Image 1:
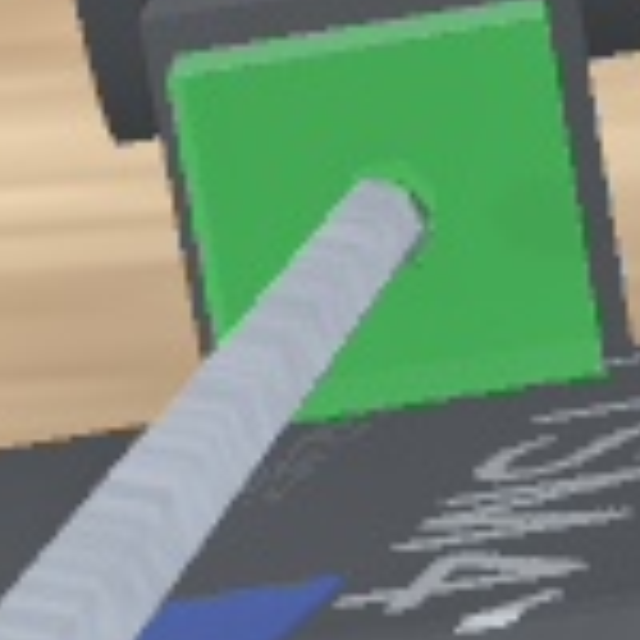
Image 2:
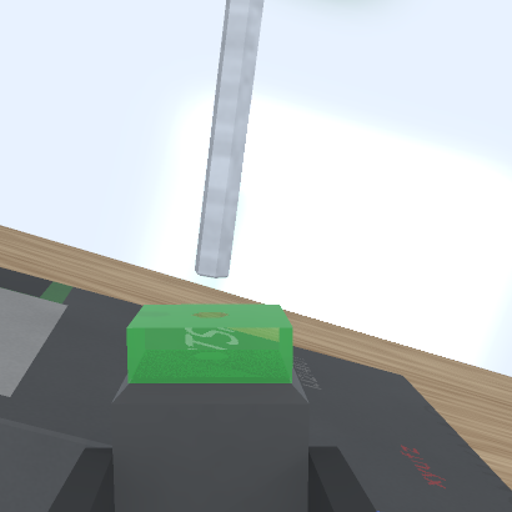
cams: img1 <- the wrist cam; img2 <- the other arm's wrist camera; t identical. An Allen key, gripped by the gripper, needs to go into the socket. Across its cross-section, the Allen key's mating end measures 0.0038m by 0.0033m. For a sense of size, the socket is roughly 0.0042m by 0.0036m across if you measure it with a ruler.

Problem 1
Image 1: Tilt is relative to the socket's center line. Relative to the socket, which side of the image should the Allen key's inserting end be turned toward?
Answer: Left
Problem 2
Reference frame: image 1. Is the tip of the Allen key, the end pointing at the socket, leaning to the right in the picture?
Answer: Yes
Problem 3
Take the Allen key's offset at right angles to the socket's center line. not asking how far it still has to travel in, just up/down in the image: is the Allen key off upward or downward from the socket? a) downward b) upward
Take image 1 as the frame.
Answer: b
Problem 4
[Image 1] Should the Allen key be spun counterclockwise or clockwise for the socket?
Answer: Counterclockwise
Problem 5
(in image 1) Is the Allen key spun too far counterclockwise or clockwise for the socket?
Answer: Clockwise
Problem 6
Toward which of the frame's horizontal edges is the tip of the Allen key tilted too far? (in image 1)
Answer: Toward the bottom edge
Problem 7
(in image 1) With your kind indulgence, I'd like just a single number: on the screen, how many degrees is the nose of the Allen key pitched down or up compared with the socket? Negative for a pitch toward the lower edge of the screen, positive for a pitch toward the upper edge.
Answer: -2°
